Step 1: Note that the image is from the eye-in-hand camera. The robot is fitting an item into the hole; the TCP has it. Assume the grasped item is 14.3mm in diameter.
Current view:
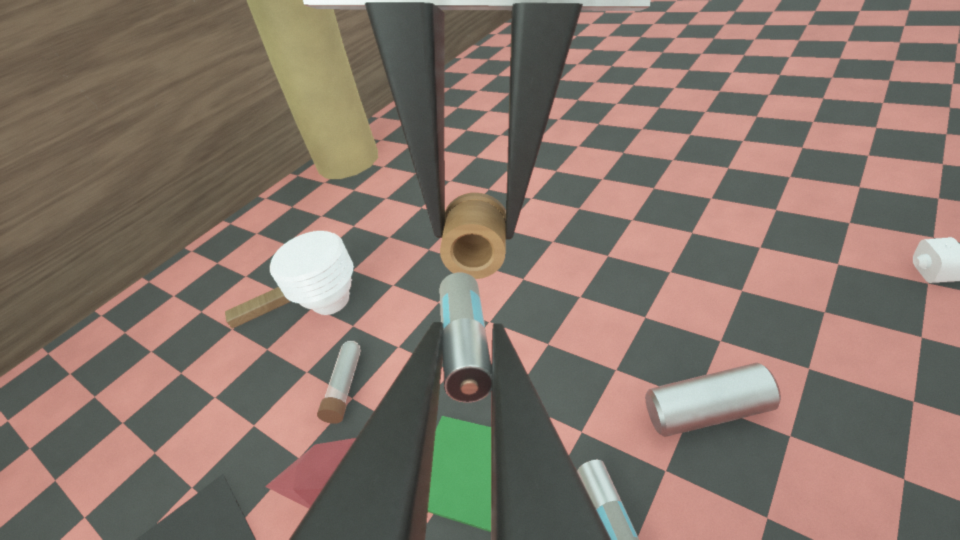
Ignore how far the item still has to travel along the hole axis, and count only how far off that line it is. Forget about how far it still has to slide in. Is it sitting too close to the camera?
Yes
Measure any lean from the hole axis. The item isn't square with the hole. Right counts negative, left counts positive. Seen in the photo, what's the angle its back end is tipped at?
-8°
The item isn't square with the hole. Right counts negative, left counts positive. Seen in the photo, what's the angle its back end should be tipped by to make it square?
8°
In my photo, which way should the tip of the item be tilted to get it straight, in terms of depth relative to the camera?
Toward the camera
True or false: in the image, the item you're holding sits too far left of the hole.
True
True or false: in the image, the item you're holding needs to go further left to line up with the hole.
False
